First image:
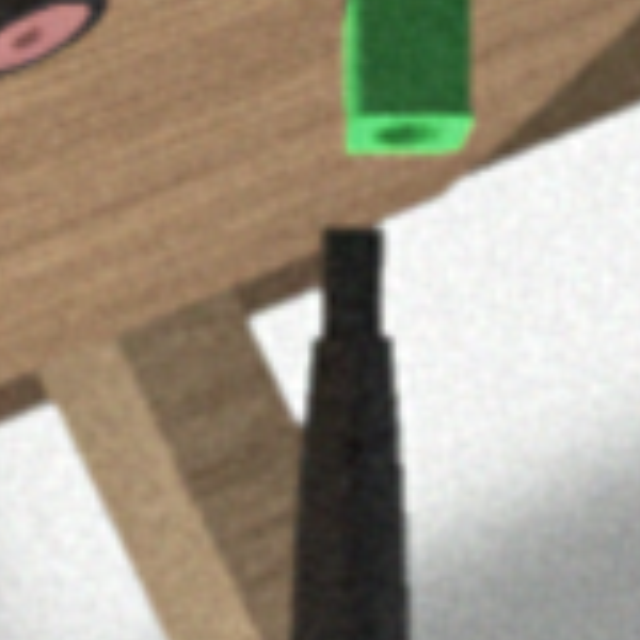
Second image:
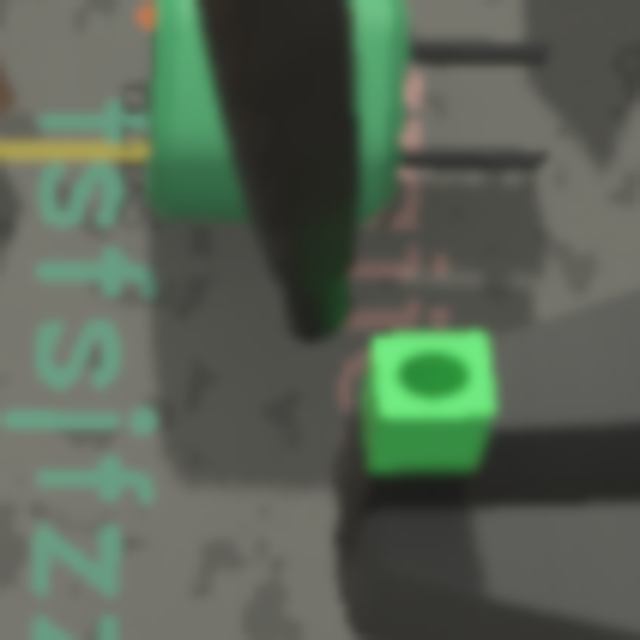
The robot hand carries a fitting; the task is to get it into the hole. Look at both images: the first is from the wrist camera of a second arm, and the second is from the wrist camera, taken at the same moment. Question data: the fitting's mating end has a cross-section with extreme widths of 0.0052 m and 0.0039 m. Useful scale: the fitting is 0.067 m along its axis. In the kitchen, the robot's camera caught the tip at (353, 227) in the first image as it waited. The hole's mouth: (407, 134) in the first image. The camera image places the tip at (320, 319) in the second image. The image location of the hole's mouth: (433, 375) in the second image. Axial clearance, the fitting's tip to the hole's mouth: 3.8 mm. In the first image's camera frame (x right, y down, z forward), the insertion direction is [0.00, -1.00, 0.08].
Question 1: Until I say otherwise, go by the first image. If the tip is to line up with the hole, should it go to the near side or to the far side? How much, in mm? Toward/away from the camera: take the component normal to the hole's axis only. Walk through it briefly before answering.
The first image: tip at (353, 227), hole at (407, 134)
The second image: tip at (320, 319), hole at (433, 375)
Let g be the gap along the axis, d the offset away from the first image's camera, and s the offset to the right in the first image
s ≈ -3.4 mm
In the first image it looks 5.7 mm out along the axis: 0.97 g + 0.24 d = 5.7
In the second image it looks -8.9 mm across the axis (right is positive): -0.93 d + 0.38 s = -8.9
Solving: g = 3.9 mm, d = 8.2 mm
Answer: Near side, 8.2 mm
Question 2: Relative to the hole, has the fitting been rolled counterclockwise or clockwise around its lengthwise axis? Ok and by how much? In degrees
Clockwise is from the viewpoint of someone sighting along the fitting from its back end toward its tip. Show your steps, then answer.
Across its tip, its midline runs from (326, 227) to (380, 226)
Matched to the hole, that would run from (323, 227) to (383, 226)
So it's rolled about 28° counterclockwise
Answer: Counterclockwise, 28°
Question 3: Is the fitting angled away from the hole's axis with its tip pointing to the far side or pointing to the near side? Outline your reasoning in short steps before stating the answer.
If it were straight, the fitting would be seen about 78° from end-on
It's seen about 88° from end-on
Its back end leans 88 - 78 = 10° to the far side, so its tip points to the near side
Answer: Near side
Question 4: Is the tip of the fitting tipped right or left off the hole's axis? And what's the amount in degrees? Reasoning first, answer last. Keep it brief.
Tip at (353, 227)
20 mm back along its center line: (351, 535)
If it were straight, that would be at (357, 537)
The difference has a component of 7.2 px left
At about 15.65 px/mm, that's 7.2 / 15.65 = 0.5 mm
Its back end leans asin(0.5 / 20) = 1° that way, so its tip points right
Answer: Right, 1°
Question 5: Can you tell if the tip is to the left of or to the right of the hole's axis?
Left
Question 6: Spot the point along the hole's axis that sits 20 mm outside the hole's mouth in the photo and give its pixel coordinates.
(412, 465)
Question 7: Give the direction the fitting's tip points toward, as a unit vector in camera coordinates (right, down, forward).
[0.00, -1.00, -0.09]
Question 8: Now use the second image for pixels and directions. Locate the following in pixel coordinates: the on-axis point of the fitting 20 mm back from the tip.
(296, 156)
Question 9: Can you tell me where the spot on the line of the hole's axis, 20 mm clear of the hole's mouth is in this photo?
(474, 217)
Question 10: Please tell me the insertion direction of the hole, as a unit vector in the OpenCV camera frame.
[0.07, 0.41, 0.91]
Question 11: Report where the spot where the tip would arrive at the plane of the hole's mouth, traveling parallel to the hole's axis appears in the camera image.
(315, 347)
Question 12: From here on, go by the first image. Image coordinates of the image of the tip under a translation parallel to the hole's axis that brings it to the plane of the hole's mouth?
(352, 168)
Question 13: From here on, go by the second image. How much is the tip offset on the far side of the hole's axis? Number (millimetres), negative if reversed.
0.5
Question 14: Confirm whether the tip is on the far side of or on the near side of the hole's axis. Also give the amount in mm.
Far side, 0.5 mm
